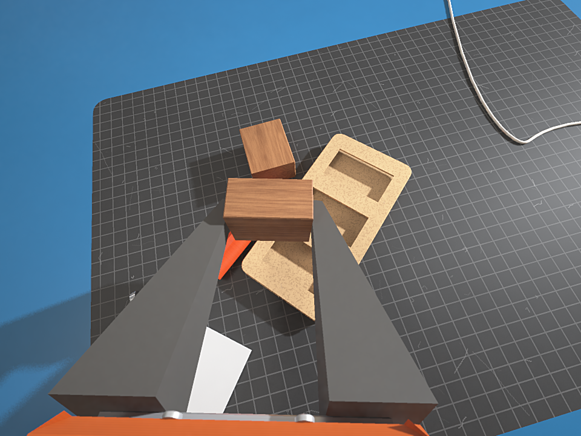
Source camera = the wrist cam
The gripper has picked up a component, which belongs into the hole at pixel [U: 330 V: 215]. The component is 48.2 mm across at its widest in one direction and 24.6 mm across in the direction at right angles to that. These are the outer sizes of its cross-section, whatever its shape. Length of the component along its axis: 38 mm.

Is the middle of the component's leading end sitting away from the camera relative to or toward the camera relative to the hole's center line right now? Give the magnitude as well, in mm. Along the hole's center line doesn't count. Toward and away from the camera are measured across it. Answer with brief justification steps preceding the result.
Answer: Leading end at (272, 224), hole at (330, 215)
Gap along the axis ≈ 38.1 mm
Pushed straight in, it lands at (278, 240)
Its miss has a component of 24.7 px toward the camera
Scale that way ≈ 1.16 px/mm
Offset = 24.7 / 1.16 = 21.3 mm
Final answer: 21.3 mm toward
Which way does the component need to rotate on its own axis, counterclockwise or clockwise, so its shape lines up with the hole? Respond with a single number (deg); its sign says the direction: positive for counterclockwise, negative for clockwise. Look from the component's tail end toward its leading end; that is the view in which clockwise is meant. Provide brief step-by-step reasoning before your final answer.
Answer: Across its leading end, its midline runs from (238, 223) to (307, 224)
Matched to the hole, that would run from (245, 206) to (302, 242)
So it's rolled about 32° counterclockwise
Final answer: -32
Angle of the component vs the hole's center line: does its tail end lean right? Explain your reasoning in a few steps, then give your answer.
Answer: Leading end at (272, 224)
30 mm back along its center line: (270, 204)
If it were straight, that would be at (267, 205)
The difference has a component of 2.9 px right
At about 1.73 px/mm, that's 2.9 / 1.73 = 1.7 mm
Its tail end leans asin(1.7 / 30) = 3° that way, so its leading end points left
Final answer: Yes
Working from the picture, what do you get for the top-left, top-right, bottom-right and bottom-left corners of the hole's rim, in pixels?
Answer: (312, 186), (368, 217), (350, 247), (293, 213)
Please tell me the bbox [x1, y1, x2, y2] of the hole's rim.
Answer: [293, 186, 368, 247]
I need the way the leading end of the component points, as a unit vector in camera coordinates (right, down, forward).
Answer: [0.00, 0.40, 0.92]
